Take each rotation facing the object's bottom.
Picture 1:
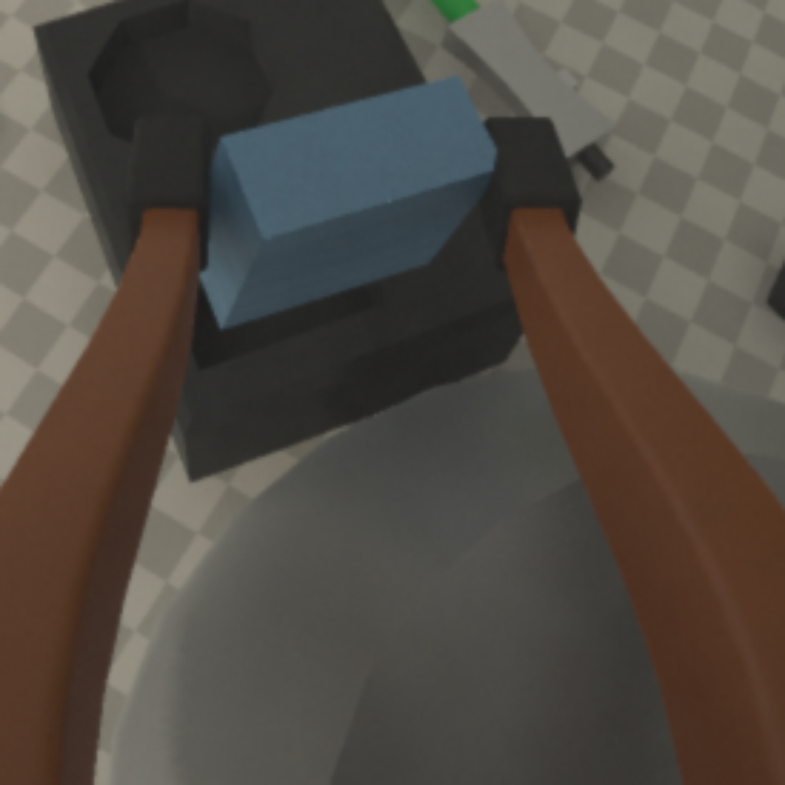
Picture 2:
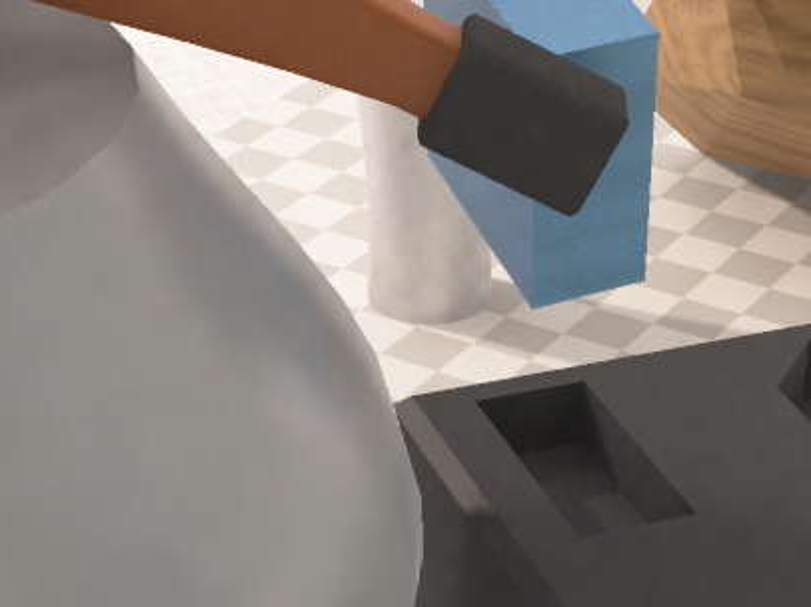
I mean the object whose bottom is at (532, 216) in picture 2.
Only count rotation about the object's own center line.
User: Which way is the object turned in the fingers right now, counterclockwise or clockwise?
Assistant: clockwise
